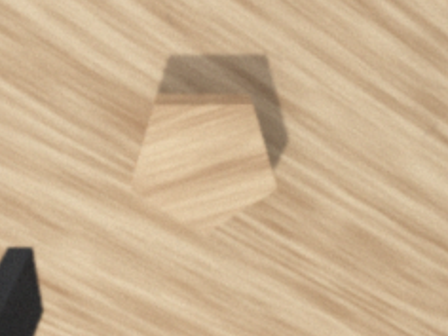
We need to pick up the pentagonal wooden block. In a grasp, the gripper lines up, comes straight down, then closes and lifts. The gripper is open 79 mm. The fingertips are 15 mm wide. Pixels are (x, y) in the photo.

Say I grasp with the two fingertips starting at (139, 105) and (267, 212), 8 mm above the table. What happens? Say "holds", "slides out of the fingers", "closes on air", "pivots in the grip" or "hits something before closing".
holds
